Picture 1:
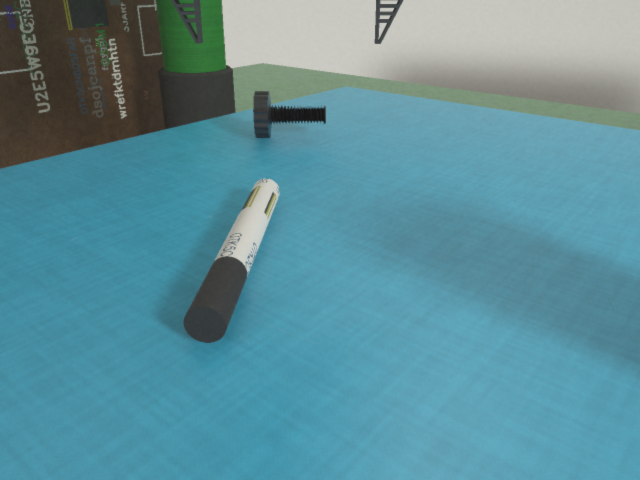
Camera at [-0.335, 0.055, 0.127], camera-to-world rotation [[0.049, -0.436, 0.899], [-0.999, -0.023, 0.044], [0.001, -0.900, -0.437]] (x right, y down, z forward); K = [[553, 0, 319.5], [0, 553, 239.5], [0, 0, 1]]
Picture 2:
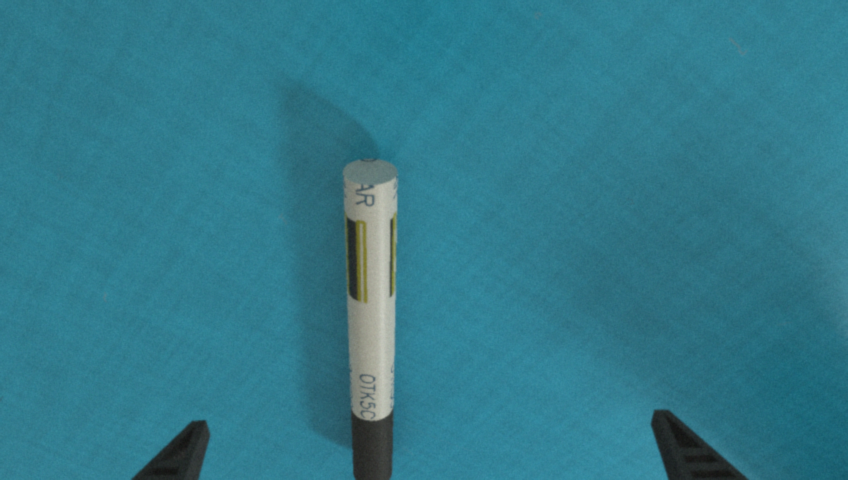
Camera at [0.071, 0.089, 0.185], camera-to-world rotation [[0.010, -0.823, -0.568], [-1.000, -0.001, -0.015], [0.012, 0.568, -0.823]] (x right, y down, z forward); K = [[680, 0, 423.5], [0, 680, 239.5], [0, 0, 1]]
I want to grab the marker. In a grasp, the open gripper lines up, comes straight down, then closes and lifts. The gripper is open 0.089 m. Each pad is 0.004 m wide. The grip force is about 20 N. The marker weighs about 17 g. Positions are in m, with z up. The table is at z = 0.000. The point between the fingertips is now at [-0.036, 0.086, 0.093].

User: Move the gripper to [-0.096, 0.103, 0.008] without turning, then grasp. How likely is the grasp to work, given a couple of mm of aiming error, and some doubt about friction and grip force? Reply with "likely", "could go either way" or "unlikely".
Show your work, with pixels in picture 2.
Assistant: Open fingertips: [249, 348] and [501, 342]
Their height above the table: 0.008 m
Way in: clear.
The fingers overlap it by 0.008 m from their tips.
Width at the pads: 0.015 m
Once gripped, the pads press on it head-on.
Weight: about 17 g
Center of mass: [371, 346], 0.000 m horizontally from the middle of where it's gripped
The pads can hold that.
Answer: likely
